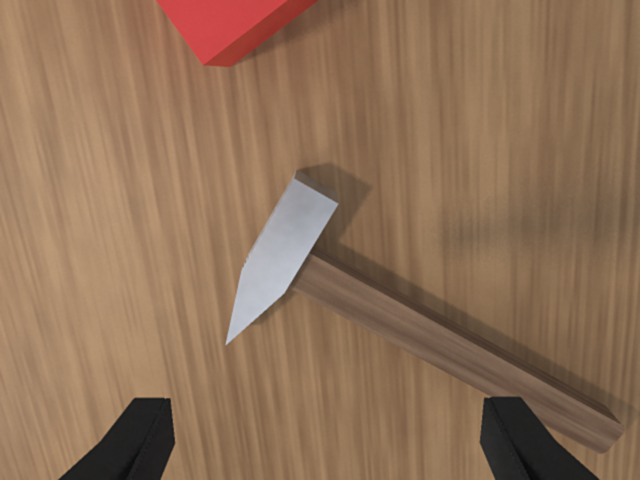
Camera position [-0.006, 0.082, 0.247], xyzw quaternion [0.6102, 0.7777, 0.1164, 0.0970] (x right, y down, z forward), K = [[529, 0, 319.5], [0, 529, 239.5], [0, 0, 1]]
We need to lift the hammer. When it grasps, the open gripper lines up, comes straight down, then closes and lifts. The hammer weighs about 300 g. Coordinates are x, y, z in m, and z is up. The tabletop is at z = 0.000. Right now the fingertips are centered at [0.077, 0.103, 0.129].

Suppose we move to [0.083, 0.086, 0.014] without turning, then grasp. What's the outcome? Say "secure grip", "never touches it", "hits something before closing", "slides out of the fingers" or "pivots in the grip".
secure grip

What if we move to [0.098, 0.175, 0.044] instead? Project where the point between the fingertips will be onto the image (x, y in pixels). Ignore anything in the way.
[476, 370]

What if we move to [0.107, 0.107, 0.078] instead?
[318, 401]
